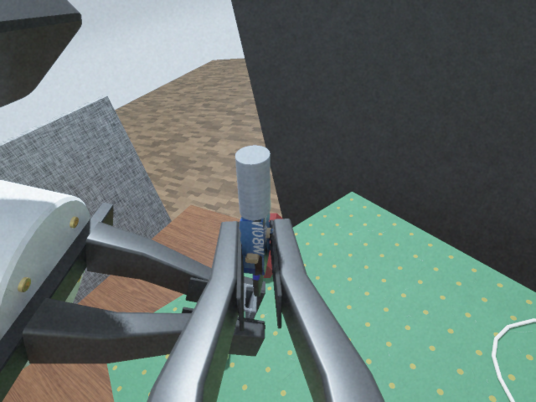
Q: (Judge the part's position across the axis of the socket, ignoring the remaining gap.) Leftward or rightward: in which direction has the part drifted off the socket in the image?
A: Rightward
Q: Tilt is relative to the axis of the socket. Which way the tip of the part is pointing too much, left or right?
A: It points too much to the right.
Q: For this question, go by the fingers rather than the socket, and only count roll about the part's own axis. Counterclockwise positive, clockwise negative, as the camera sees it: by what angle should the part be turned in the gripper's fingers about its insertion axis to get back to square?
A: 12°
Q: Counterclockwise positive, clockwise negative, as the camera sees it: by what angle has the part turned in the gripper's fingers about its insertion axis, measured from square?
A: -12°
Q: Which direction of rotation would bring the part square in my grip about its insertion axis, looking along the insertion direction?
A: Counterclockwise
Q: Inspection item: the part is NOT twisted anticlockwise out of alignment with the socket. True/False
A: True
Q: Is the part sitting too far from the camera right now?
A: No
